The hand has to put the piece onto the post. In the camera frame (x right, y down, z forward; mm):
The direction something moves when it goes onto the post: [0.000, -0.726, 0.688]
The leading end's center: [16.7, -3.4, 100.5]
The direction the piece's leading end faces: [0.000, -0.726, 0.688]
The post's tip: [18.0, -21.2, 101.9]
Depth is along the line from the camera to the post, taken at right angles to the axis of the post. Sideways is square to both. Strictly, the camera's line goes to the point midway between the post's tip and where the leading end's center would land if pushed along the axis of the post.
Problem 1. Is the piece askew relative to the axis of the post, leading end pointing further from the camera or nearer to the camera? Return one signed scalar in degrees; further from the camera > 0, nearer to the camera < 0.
0
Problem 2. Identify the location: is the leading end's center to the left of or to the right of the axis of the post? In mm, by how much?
left, 4 mm
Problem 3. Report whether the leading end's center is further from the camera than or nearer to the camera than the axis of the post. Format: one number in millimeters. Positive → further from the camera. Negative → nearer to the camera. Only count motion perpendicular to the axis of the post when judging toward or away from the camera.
11
